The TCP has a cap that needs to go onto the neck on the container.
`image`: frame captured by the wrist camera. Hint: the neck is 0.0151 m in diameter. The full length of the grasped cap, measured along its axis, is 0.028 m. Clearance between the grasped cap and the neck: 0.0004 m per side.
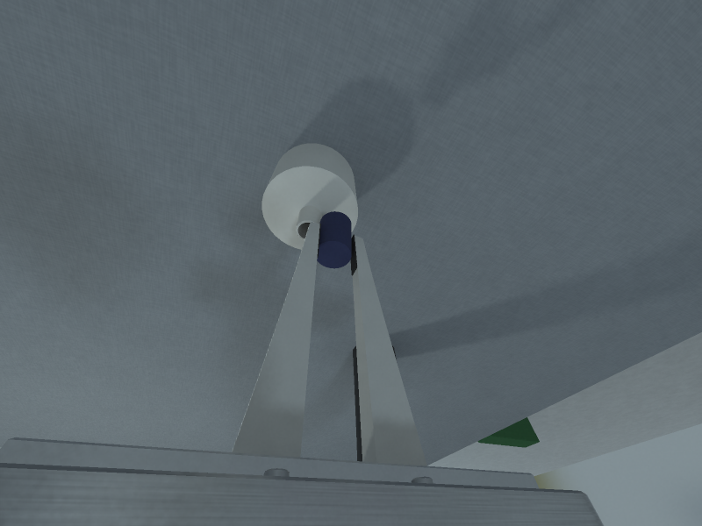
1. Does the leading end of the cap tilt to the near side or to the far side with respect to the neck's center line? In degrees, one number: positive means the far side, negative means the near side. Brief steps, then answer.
If it were straight, the cap would be seen about 32° from end-on
It's seen about 35° from end-on
Its tail end leans 35 - 32 = 3° to the far side, so its leading end points to the near side
So: -3
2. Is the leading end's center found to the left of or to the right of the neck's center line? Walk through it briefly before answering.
Leading end at (335, 224), neck at (308, 231)
Gap along the axis ≈ 1.8 mm
Pushed straight on, it lands at (335, 223)
Its miss has a component of 26.9 px right
Scale that way ≈ 1.66 px/mm
Offset = 26.9 / 1.66 = 16.2 mm
So: Right
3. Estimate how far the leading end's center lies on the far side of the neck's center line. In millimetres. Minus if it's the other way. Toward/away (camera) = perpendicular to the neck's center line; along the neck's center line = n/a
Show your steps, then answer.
Leading end at (335, 224), neck at (308, 231)
Gap along the axis ≈ 1.8 mm
Pushed straight on, it lands at (335, 223)
Its miss has a component of 10.3 px to the near side
Scale that way ≈ 1.39 px/mm
Offset = 10.3 / 1.39 = 7.4 mm
So: -7.4
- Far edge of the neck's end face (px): (307, 241)
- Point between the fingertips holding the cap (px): (335, 233)
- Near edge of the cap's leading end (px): (337, 211)
